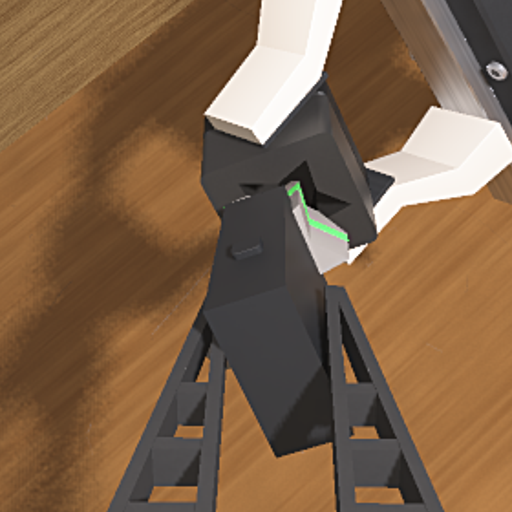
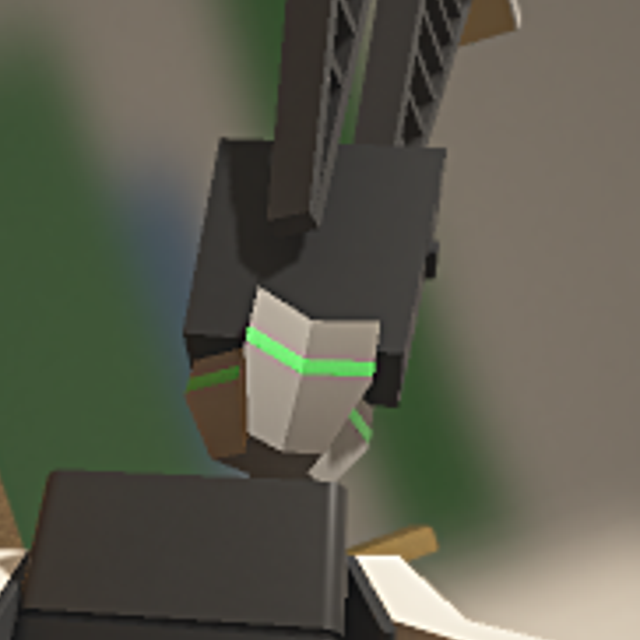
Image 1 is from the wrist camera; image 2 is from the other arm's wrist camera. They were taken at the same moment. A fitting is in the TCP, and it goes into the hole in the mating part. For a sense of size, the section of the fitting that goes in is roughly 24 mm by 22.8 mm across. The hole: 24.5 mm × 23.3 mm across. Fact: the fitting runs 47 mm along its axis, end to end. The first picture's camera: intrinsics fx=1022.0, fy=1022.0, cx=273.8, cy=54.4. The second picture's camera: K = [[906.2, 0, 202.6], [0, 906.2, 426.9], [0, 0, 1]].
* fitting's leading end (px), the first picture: (280, 212)
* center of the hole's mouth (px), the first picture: (290, 208)
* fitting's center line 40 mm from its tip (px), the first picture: (280, 344)
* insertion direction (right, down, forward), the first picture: [-0.02, -0.49, 0.87]
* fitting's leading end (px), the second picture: (272, 467)
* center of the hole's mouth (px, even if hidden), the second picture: (206, 539)
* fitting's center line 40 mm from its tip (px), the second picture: (323, 217)
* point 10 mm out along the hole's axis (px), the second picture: (215, 462)
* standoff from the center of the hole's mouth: 9.5 mm
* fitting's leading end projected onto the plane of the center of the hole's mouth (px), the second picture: (267, 541)
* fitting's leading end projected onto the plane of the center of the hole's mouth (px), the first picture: (279, 184)

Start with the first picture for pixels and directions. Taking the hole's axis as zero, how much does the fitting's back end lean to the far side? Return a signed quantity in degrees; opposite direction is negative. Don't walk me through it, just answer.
-6

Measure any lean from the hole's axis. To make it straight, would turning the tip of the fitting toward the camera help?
Yes

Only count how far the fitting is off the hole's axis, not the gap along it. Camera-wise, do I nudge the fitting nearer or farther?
farther

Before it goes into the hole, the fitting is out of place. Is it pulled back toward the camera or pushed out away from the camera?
Pulled back

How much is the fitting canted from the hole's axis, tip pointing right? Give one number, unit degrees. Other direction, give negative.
+1

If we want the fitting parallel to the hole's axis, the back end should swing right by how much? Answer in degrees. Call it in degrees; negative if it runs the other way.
+1

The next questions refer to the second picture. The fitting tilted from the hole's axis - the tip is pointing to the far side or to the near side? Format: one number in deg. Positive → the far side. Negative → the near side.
+1

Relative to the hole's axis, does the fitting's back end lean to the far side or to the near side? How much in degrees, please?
near side, 1°

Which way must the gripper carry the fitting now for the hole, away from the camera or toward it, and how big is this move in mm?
Away from the camera, 1.0 mm.
